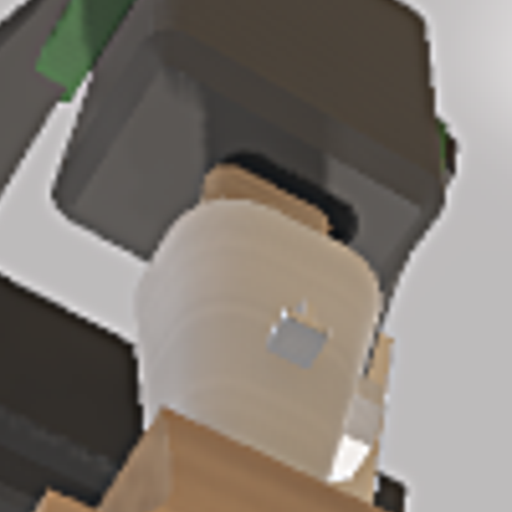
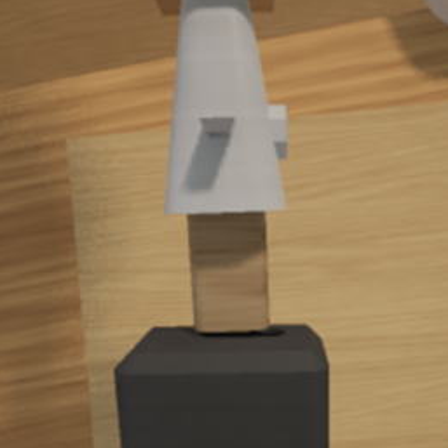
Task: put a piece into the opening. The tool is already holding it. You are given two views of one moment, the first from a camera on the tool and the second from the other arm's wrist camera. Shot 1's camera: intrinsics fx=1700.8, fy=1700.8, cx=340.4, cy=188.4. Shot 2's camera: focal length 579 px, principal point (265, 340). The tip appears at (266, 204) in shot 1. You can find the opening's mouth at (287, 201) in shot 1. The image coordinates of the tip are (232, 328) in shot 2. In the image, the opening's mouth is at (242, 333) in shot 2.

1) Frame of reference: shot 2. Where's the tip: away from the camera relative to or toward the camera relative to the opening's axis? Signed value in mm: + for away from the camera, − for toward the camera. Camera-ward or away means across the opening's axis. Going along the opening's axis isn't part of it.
-0.6

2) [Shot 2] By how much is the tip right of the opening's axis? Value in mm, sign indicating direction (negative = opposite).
-1.7

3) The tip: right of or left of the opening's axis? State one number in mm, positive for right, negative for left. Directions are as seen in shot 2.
-1.7
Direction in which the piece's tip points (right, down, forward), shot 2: [0.04, 0.97, 0.23]
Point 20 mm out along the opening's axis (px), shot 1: (278, 317)
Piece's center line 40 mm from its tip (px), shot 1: (241, 462)
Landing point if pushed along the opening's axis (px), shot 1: (267, 199)
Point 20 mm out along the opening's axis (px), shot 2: (238, 207)

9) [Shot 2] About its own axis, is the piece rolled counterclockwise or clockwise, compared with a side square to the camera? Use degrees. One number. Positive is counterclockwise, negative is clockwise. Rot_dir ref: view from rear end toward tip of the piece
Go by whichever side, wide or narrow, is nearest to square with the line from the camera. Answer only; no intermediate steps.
-2.5
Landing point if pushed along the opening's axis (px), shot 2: (232, 334)
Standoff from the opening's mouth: 1.0 mm
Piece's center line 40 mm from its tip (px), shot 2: (218, 60)
